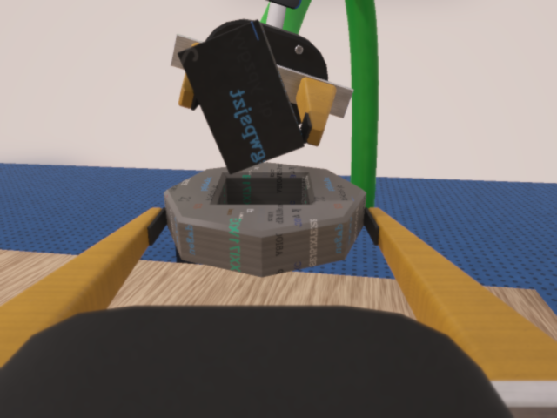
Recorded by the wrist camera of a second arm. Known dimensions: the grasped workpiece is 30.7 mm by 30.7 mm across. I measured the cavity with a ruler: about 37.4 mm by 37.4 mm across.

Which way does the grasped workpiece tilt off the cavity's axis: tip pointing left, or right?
right

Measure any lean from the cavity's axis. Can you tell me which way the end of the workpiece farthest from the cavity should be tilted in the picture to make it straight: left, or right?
Right

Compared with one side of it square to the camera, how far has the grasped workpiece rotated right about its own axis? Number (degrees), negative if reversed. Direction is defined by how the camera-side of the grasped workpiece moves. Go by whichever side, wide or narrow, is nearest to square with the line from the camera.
-6

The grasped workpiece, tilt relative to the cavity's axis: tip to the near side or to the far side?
near side

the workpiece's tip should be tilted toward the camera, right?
no

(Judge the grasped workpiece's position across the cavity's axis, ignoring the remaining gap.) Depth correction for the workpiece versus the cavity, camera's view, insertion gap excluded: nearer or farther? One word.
farther

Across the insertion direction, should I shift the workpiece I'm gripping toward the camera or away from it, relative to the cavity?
I should shift it away from the camera.

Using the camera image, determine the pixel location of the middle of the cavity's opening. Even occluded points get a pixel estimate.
(264, 186)

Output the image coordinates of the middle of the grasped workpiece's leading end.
(268, 152)

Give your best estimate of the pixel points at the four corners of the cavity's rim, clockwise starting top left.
(225, 173), (305, 173), (310, 202), (215, 202)

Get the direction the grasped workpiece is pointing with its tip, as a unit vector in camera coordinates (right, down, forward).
[0.36, 0.88, 0.32]

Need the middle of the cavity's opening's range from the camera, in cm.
18.8 cm

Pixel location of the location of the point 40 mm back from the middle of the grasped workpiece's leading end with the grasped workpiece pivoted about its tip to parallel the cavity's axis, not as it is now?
(267, 49)

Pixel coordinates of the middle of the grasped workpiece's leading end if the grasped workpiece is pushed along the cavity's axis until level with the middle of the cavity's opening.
(268, 188)
